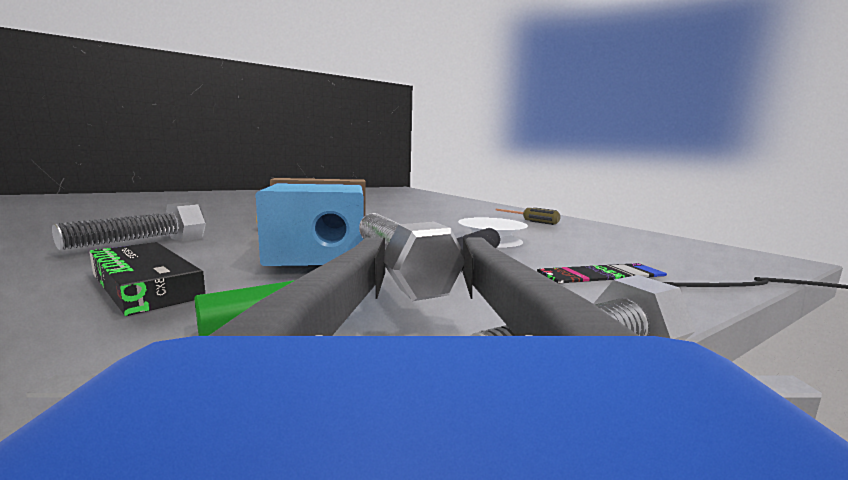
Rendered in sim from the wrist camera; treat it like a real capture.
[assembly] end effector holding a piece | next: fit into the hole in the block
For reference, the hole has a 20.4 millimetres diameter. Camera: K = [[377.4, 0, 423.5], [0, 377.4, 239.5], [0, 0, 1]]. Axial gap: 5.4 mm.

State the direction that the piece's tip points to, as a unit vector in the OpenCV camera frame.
[-0.39, -0.20, 0.90]
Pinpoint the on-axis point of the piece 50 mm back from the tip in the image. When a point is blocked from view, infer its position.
x=398, y=243
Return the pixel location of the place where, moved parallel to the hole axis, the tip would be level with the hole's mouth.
x=372, y=225
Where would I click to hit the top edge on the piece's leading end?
x=372, y=213
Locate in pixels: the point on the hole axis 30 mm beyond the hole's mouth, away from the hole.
x=327, y=239
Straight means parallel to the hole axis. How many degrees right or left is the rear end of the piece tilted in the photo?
13.1° right.
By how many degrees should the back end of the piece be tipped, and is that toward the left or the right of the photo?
13.1°, toward the left.
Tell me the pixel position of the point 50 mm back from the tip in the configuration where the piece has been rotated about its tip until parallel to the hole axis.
x=377, y=245
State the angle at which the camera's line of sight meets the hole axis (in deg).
12.0 degrees
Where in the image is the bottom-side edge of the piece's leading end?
x=373, y=240
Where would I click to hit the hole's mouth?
x=330, y=229
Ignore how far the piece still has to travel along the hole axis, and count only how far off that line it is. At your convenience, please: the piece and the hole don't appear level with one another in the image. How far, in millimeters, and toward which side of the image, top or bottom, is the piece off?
Toward the top, 1.3 mm
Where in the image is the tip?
x=373, y=227
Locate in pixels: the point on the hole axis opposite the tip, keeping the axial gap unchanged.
x=330, y=230
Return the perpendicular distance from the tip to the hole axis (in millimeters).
27.7 mm
